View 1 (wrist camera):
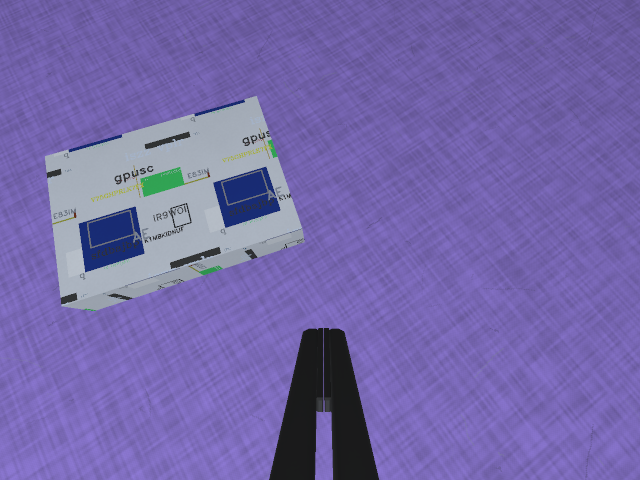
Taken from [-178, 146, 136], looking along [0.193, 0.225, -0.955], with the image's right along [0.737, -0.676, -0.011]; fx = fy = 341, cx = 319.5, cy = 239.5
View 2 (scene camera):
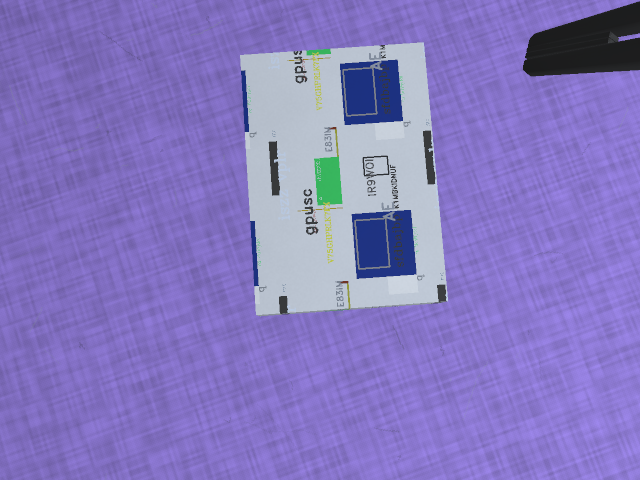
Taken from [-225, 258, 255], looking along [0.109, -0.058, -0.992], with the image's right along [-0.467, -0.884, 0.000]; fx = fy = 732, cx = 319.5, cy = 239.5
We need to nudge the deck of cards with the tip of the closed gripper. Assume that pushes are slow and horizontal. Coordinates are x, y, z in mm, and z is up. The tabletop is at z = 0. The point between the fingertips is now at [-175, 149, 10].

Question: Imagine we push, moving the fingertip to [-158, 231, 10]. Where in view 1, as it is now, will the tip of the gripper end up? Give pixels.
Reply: [223, 155]

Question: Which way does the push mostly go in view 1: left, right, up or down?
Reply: up

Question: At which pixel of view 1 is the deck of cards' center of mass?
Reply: [177, 200]

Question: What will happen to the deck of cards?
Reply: It slides, and turns counterclockwise by about 35° (seen from above).

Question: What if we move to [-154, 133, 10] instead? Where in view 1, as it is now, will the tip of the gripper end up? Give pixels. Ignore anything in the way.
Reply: [397, 324]
